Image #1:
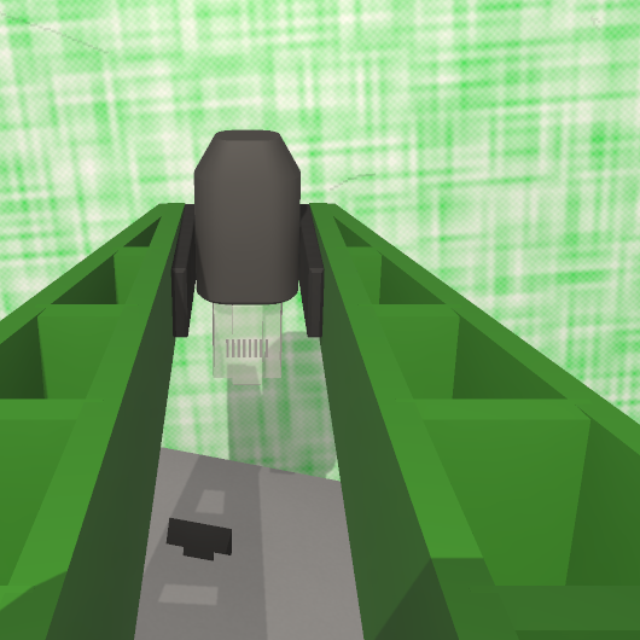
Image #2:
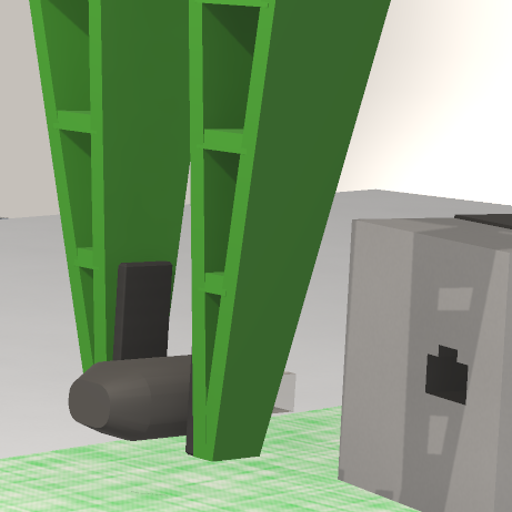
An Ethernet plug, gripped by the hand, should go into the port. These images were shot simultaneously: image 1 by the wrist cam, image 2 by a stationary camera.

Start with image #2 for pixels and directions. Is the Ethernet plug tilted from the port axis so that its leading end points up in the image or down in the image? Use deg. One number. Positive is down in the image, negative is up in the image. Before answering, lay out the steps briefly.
Leading end at x=272, y=386
30 mm back along its center line: x=143, y=398
If it were straight, that would be at x=120, y=394
The difference has a component of 5.3 px down in the image
At about 5.99 px/mm, that's 5.3 / 5.99 = 0.9 mm
Its tail end leans asin(0.9 / 30) = 2° that way, so its leading end points up in the image
Answer: -2

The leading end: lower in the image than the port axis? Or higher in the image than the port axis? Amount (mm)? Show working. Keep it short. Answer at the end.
Leading end at x=272, y=386, port at x=446, y=379
Gap along the axis ≈ 36.1 mm
Pushed straight in, it lands at x=443, y=378
Its miss has a component of 1.2 px up in the image
Scale that way ≈ 5.57 px/mm
Offset = 1.2 / 5.57 = 0.2 mm
Answer: Higher, 0.2 mm

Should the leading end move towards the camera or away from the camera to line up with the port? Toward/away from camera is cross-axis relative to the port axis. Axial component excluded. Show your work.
Image #2: leading end at x=272, y=386, port at x=446, y=379
Image #1: leading end at x=247, y=369, port at x=199, y=536
Let g be the gap along the axis, d the offset away from image #2's camera, and s the offset downward in image #2
s ≈ -0.2 mm
In image #2 it looks 29.8 mm out along the axis: 0.81 g + 0.59 d = 29.8
In image #1 it looks 1.0 mm across the axis (right is positive): 0.95 d - 0.32 s = 1.0
Solving: g = 36.1 mm, d = 1.0 mm
Answer: Towards

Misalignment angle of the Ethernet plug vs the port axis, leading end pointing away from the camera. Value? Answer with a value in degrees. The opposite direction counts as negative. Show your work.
If it were straight, the Ethernet plug would be seen about 58° from end-on
It's seen about 45° from end-on
Its tail end leans 58 - 45 = 13° towards the camera, so its leading end points away from the camera
Answer: 13

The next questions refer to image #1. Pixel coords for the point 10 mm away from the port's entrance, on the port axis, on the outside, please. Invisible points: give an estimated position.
x=210, y=492

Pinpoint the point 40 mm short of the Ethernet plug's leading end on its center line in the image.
x=247, y=146

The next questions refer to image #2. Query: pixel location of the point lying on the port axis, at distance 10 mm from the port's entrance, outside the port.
x=400, y=381

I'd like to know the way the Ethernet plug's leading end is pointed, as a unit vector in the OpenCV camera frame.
[0.79, -0.01, 0.62]

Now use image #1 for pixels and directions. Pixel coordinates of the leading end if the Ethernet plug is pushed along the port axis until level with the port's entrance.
x=205, y=537
